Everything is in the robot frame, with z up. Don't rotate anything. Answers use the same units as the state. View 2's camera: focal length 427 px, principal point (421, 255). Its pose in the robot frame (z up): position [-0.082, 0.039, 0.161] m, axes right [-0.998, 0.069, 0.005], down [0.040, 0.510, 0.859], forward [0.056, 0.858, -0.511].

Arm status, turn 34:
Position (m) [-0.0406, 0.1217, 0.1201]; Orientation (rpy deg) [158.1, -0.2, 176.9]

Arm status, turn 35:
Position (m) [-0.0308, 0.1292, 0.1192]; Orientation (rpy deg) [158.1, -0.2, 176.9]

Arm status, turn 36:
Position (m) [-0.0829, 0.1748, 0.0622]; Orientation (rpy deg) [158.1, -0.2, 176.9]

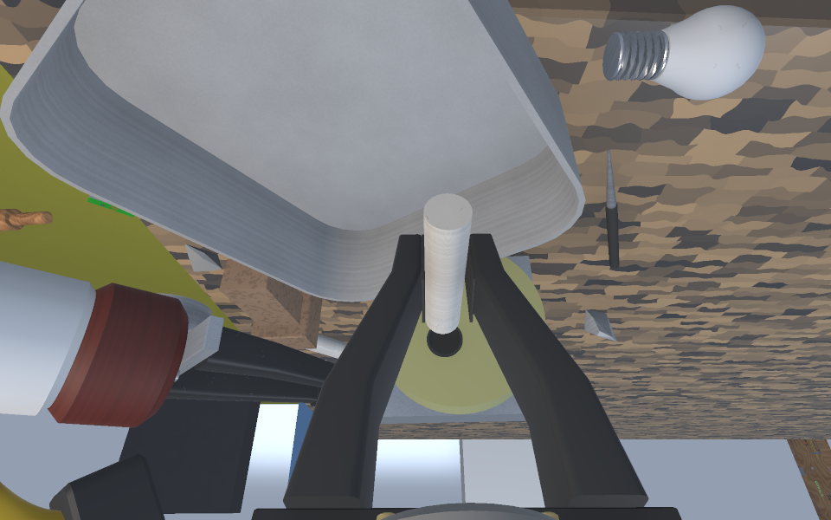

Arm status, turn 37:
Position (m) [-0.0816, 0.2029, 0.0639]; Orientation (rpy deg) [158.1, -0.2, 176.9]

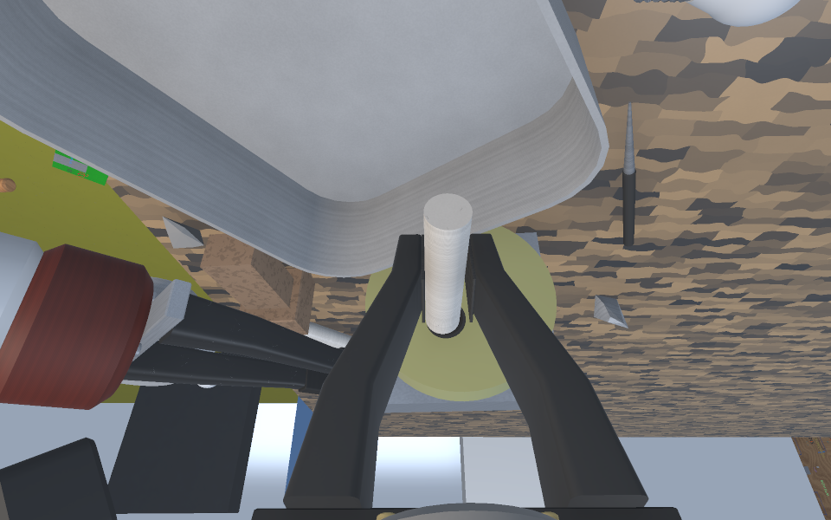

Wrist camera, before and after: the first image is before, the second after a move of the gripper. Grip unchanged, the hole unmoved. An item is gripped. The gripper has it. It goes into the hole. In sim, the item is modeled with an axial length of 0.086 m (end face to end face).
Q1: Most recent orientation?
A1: [158.1, -0.2, 176.9]
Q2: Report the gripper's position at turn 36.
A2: [-0.0829, 0.1748, 0.0622]
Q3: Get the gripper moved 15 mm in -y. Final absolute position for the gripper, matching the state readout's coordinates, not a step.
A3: [-0.0816, 0.1879, 0.0639]
